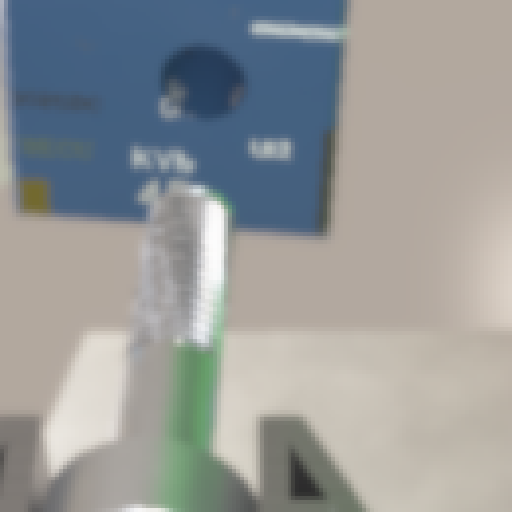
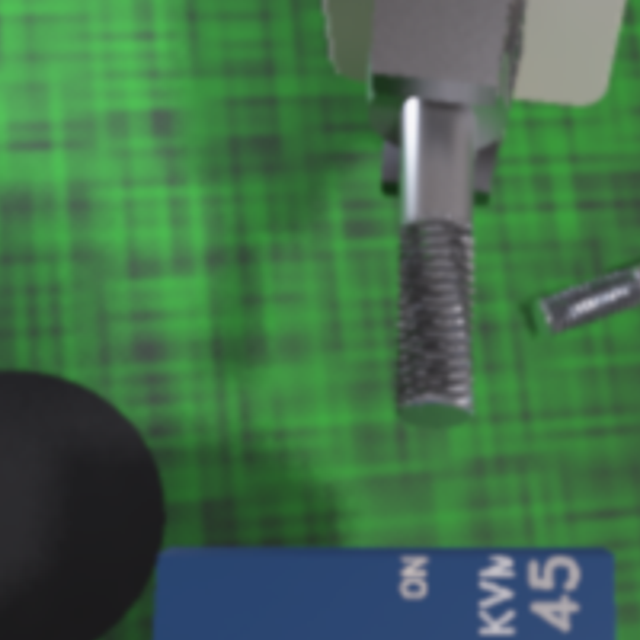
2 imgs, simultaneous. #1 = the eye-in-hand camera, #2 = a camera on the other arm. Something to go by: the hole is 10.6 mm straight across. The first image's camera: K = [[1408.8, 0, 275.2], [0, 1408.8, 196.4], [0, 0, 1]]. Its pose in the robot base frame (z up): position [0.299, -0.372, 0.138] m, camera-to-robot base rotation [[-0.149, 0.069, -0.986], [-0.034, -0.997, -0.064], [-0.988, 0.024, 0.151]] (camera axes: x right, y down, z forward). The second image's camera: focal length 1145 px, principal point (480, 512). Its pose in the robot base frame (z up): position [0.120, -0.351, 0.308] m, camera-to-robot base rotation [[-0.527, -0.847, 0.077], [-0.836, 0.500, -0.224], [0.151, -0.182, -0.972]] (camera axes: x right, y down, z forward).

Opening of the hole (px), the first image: (203, 83)
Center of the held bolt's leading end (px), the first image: (192, 219)
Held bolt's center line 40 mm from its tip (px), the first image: (156, 491)
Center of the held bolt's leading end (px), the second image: (434, 416)
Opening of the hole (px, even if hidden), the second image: (392, 584)
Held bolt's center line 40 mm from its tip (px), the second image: (438, 132)
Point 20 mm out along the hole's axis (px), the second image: (395, 422)
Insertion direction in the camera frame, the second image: [0.00, 0.98, -0.21]
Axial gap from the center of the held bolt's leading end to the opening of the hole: 0.0213 m
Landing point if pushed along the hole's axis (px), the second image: (432, 585)
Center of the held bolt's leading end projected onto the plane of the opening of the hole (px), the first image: (213, 116)
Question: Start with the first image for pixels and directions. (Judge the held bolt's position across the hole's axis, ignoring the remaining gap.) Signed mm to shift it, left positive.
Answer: 2.1 mm
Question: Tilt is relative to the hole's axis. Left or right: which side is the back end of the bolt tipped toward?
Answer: Right
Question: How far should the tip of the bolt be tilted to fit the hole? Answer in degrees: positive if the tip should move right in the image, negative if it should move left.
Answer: +3°
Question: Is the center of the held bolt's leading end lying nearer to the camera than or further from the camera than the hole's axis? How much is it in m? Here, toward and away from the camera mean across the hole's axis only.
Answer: Further, 0.0045 m
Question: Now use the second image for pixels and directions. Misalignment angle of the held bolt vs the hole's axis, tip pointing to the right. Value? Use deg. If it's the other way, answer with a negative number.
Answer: 0
